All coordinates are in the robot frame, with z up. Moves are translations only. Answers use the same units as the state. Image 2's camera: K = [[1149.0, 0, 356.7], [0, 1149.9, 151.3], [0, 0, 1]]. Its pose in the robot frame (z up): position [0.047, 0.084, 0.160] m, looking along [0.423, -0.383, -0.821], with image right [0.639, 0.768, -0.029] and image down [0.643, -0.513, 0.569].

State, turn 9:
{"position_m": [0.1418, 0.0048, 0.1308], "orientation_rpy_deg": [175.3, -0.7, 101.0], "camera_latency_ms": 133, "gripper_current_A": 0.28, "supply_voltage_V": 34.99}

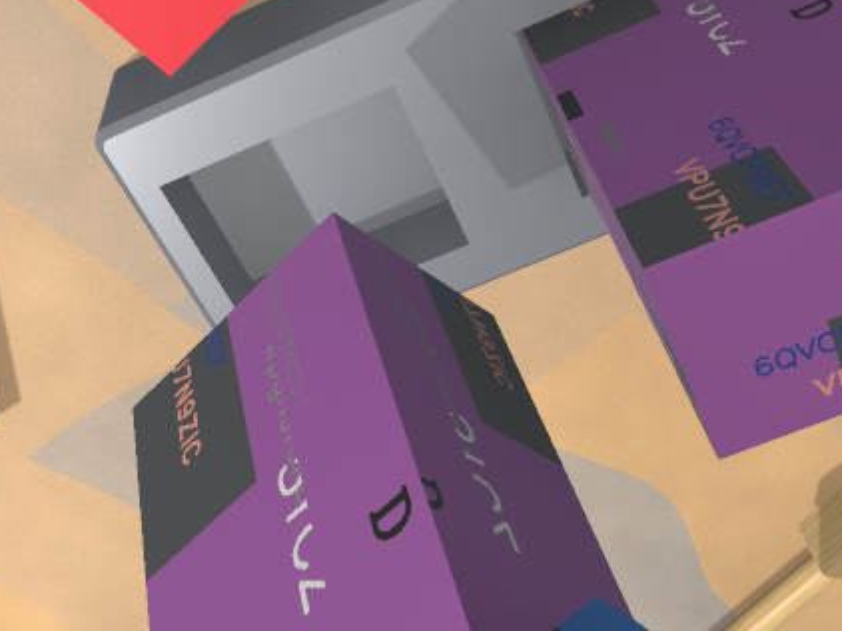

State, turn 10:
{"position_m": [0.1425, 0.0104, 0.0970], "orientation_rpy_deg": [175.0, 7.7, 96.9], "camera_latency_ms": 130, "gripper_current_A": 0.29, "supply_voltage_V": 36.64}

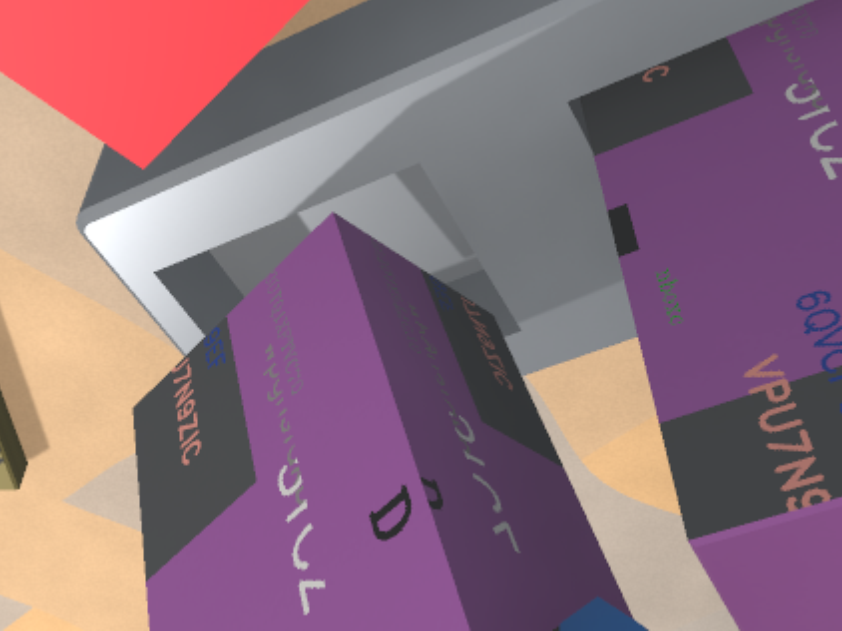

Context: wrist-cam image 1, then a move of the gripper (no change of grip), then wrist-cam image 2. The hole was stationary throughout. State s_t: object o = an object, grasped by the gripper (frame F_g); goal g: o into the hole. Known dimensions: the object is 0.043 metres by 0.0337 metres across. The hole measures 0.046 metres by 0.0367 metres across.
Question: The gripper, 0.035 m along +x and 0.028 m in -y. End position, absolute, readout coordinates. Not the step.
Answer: [0.1775, -0.0176, 0.0970]
